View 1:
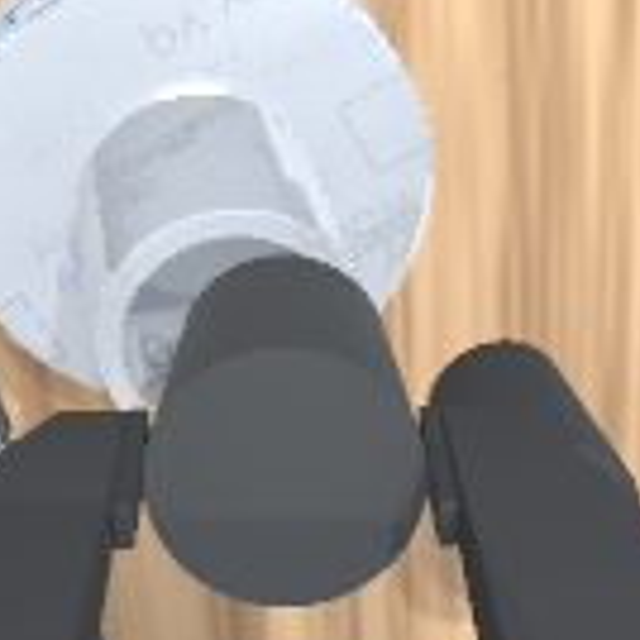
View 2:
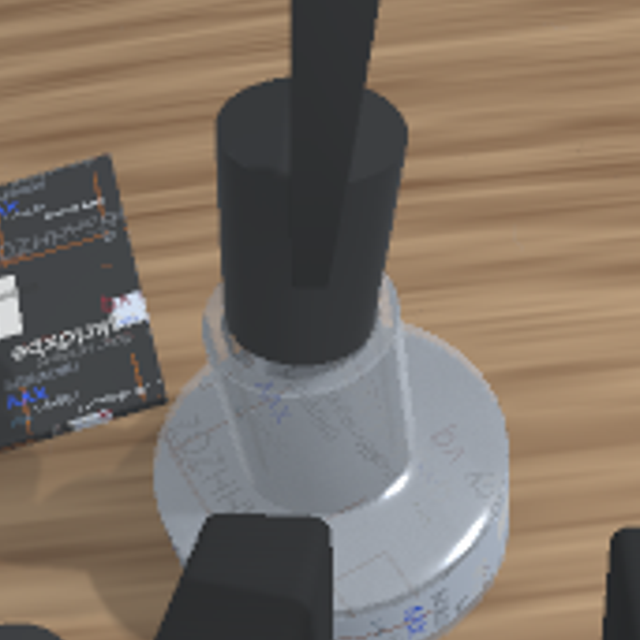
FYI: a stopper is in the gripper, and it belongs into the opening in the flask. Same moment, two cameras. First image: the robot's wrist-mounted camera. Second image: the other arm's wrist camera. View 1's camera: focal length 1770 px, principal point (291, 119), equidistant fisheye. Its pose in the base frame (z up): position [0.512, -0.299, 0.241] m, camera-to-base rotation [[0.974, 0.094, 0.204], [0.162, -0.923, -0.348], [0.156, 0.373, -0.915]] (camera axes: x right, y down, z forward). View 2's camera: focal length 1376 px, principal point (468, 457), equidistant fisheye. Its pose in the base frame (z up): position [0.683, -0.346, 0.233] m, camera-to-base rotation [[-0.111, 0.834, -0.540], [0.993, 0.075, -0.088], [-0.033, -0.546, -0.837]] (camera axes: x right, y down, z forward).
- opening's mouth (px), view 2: (299, 314)
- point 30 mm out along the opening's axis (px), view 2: (273, 184)
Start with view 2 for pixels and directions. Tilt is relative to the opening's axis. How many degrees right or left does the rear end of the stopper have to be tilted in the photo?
11° left.
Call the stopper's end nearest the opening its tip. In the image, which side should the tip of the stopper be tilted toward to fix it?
Right
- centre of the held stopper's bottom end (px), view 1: (283, 354)
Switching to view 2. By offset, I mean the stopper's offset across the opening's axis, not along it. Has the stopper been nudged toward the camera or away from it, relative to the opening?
Toward it
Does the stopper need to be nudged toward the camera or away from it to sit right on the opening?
Away from it
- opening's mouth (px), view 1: (232, 337)
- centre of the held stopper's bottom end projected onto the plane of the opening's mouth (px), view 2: (304, 338)
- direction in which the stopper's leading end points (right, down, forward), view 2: [-0.13, 0.66, 0.74]
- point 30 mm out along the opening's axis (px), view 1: (270, 481)
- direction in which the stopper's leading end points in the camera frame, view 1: [-0.01, -0.21, 0.98]
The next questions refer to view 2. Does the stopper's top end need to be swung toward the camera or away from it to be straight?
The top end needs to be swung toward the camera.
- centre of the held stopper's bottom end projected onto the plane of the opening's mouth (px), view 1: (275, 327)
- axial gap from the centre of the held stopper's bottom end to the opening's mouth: 6.3 mm
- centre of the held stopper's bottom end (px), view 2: (299, 313)
